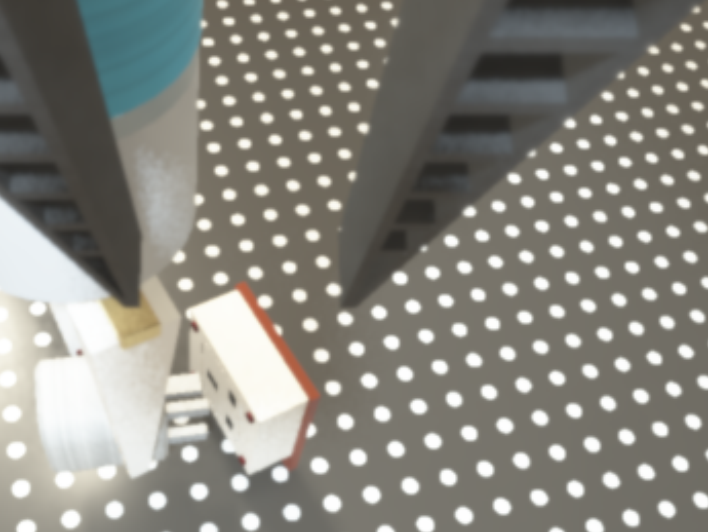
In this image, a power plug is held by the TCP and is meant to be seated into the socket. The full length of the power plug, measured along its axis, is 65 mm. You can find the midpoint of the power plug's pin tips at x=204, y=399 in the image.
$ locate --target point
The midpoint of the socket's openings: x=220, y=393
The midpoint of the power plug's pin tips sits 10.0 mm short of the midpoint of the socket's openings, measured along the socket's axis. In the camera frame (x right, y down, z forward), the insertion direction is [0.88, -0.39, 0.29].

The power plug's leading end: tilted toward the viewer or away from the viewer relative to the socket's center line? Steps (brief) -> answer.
If it were straight, the power plug would be seen about 76° from end-on
It's seen about 84° from end-on
Its back end leans 84 - 76 = 8° away from the viewer, so its leading end points toward the viewer
Answer: toward

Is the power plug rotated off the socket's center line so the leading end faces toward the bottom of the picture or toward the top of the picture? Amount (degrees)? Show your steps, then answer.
Leading end at x=204, y=399
50 mm back along its center line: x=82, y=414
If it were straight, that would be at x=91, y=448
The difference has a component of 35.4 px toward the top of the picture
At about 2.5 px/mm, that's 35.4 / 2.5 = 14.2 mm
Its back end leans asin(14.2 / 50) = 16° that way, so its leading end points toward the bottom of the picture
Answer: down, 16°

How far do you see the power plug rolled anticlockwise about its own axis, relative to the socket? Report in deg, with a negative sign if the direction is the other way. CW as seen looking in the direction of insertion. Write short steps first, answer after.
Across its leading end, its midline runs from x=200, y=375 to x=208, y=423
Matched to the socket, that would run from x=200, y=375 to x=208, y=423
So it's rolled about 0°
Answer: 0
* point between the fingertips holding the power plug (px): x=111, y=420
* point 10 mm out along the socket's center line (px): x=199, y=402
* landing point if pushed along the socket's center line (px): x=225, y=389
